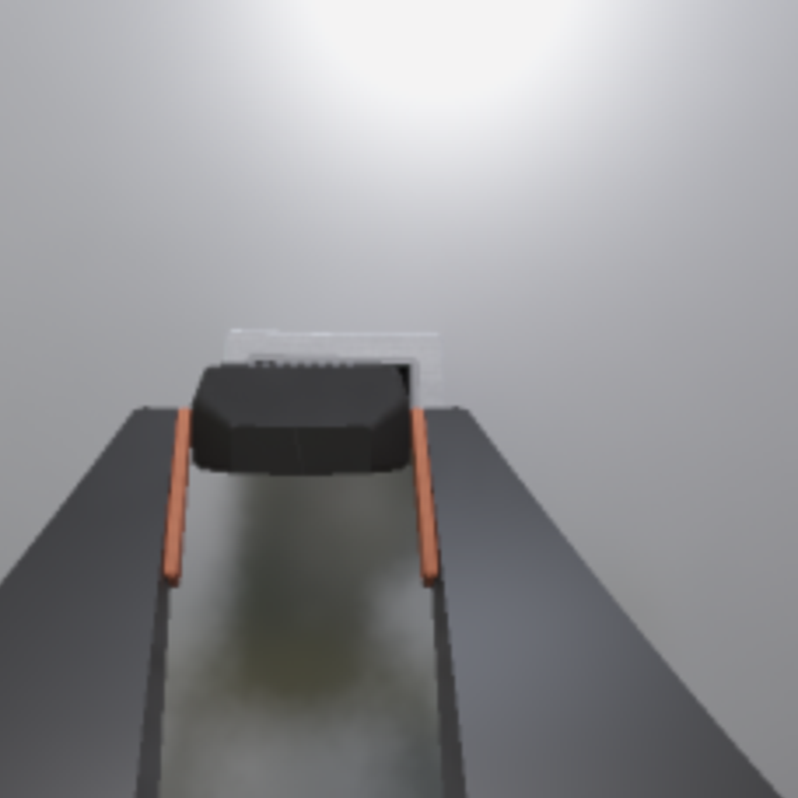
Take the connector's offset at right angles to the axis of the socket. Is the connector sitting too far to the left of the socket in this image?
Yes
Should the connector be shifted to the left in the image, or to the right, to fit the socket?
It should be shifted to the right.
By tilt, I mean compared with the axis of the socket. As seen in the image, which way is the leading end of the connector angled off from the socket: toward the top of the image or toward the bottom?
top
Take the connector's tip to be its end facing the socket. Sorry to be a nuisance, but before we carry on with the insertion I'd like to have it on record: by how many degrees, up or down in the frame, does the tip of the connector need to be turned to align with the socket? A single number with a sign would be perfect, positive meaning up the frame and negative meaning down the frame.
-19°
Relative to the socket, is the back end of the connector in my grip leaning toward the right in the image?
Yes
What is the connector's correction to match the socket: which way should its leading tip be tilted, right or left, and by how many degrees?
Right, 6 degrees
